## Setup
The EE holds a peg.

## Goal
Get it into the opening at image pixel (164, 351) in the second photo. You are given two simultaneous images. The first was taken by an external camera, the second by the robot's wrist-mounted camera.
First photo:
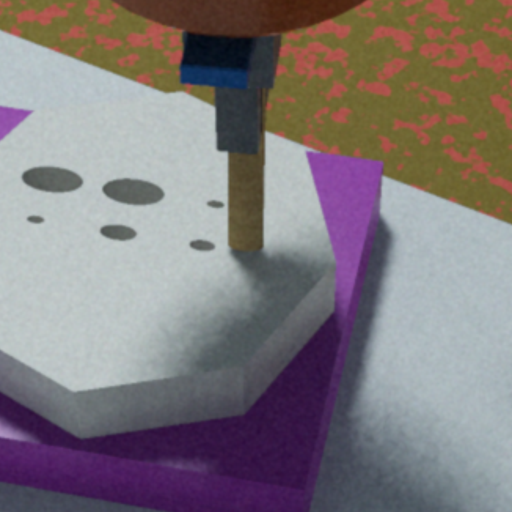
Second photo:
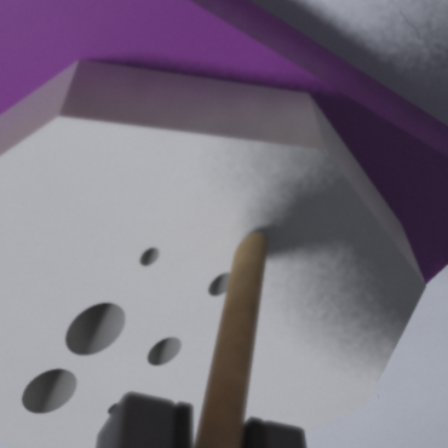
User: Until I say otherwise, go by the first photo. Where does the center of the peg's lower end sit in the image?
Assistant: (245, 245)
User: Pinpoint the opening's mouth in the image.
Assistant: (118, 232)
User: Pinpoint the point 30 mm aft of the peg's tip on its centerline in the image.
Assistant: (246, 156)
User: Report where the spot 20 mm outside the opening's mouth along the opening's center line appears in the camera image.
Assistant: (113, 183)
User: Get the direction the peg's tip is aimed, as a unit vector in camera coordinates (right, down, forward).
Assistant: [-0.01, 0.78, 0.63]
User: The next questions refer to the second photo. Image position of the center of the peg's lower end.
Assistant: (250, 250)
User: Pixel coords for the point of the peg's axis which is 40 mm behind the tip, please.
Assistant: (220, 426)
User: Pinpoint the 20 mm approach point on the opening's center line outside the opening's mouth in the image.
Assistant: (159, 433)
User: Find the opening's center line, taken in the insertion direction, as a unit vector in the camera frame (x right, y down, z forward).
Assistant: [-0.12, -0.60, 0.79]
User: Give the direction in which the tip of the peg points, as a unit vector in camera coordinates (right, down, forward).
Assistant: [0.05, -0.52, 0.85]
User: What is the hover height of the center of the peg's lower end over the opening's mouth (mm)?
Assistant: 2 mm
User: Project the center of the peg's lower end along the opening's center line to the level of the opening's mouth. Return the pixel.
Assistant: (250, 244)
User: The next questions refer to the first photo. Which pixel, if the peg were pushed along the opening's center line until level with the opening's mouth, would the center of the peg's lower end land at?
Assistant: (245, 249)
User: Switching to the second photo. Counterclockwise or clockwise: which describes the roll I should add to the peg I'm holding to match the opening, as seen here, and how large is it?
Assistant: Clockwise, 5°.
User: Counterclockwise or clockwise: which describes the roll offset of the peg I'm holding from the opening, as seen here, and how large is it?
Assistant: Counterclockwise, 5°.
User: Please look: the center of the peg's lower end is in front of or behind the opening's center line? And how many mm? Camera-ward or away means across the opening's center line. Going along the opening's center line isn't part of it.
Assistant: In front, 33 mm
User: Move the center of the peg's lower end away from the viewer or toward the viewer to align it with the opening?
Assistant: Away
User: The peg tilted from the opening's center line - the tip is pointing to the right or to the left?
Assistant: Right
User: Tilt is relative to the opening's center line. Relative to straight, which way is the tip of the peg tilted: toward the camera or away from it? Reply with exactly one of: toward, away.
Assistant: away
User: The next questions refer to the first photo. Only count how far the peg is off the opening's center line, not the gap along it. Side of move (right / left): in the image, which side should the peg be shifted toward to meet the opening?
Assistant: Left
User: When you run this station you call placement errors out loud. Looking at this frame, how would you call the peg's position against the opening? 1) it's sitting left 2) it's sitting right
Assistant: 2
